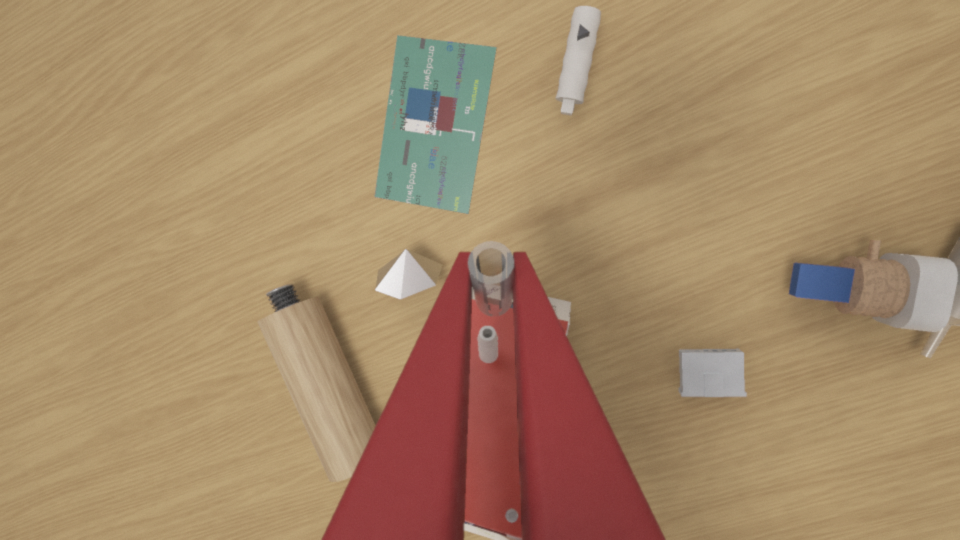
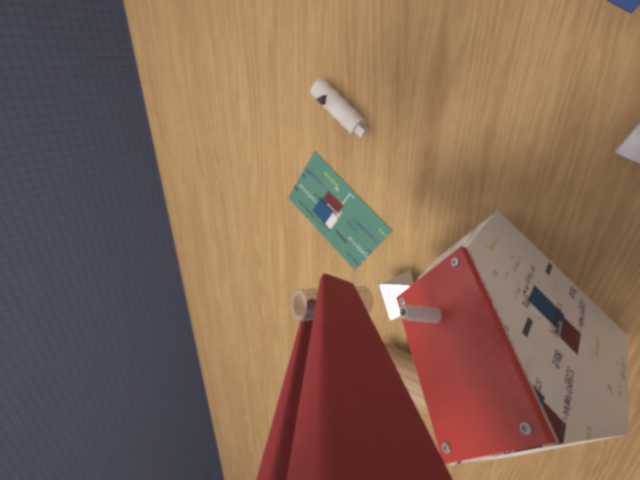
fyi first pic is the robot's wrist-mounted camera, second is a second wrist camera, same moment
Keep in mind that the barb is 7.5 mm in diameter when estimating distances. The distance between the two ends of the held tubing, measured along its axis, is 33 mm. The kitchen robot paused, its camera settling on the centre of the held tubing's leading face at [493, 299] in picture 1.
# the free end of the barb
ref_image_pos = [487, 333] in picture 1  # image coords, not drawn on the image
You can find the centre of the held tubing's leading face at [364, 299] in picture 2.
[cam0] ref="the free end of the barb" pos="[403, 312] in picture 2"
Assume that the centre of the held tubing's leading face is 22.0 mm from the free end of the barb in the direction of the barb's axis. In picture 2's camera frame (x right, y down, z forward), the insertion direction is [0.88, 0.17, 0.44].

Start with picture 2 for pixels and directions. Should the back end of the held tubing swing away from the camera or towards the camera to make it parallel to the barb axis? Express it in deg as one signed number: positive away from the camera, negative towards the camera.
7.4
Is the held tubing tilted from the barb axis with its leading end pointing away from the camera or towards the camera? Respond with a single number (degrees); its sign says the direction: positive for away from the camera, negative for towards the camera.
7.4
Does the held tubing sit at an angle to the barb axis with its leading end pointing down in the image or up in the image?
Up
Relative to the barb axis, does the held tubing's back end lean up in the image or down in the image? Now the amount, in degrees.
8.5 degrees down
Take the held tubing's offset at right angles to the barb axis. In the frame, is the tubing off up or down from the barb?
up
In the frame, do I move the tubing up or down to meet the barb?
down
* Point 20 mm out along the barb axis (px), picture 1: [486, 307]
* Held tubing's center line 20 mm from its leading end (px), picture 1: [492, 278]
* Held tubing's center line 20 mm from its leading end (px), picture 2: [326, 302]
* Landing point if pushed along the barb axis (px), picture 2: [404, 304]
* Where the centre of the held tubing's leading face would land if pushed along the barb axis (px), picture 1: [494, 327]
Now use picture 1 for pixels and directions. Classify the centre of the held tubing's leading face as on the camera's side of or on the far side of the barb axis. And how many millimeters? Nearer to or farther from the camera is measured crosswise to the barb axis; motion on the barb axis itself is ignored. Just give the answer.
2 mm to the far side
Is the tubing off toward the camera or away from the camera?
away from the camera
